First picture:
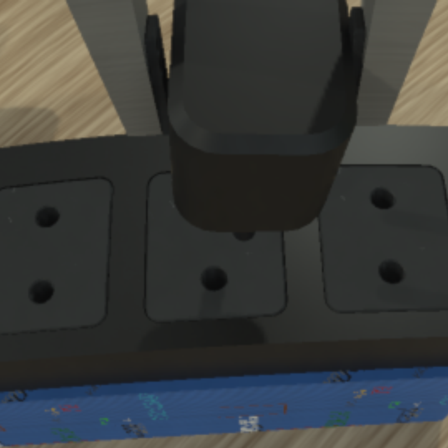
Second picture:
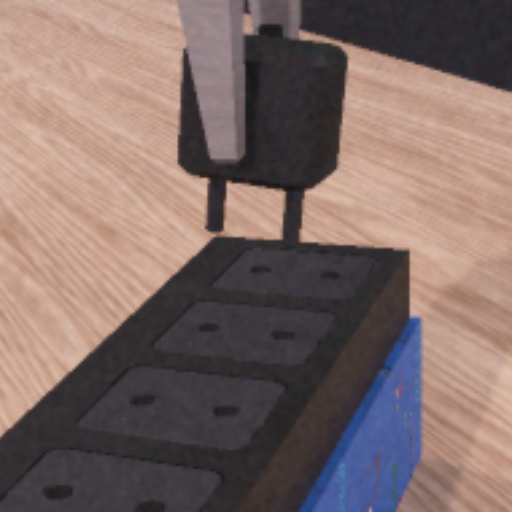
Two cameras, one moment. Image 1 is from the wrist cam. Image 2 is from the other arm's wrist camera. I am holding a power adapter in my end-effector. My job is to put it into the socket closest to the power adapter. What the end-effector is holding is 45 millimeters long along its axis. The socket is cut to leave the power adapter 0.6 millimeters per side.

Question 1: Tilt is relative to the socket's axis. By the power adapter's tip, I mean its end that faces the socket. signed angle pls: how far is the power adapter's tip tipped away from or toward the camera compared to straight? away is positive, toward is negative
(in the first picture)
+6°
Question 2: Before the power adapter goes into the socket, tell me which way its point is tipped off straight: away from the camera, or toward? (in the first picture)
Away
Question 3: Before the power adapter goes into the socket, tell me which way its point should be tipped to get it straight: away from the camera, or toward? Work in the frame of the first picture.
Toward
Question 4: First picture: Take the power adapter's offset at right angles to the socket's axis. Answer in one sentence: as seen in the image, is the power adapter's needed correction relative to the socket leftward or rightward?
Its needed correction is leftward.
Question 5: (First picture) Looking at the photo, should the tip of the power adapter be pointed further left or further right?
It should be pointed further right.
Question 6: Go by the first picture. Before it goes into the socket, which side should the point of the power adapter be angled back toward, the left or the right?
It should be angled back toward the right.
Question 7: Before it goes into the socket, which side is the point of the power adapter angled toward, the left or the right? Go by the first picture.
It's angled toward the left.
